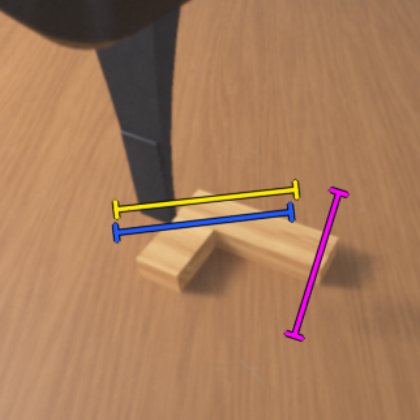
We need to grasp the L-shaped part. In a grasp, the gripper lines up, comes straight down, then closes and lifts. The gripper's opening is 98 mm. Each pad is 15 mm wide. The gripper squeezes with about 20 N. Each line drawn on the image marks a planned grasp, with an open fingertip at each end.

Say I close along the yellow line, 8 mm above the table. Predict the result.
It slips out as the fingers close.
